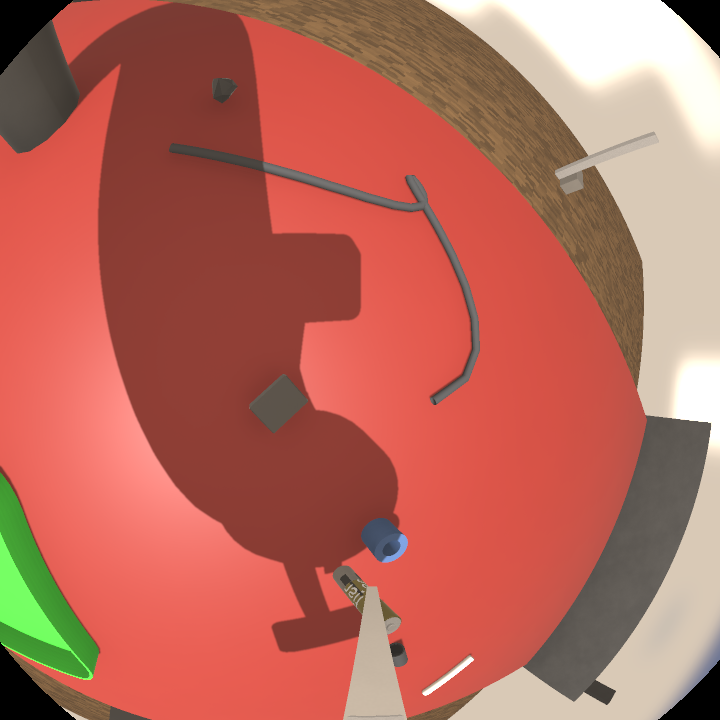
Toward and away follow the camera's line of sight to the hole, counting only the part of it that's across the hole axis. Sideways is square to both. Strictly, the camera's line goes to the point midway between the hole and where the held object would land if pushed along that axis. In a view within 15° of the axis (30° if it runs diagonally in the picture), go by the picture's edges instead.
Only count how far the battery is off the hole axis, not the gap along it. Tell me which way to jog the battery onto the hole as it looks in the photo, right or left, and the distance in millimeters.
Right, 28.8 millimeters
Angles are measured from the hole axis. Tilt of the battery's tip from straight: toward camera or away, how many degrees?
Away, 5°
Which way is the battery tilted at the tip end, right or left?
Left
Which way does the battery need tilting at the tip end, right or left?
Right
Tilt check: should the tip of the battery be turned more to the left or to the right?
right
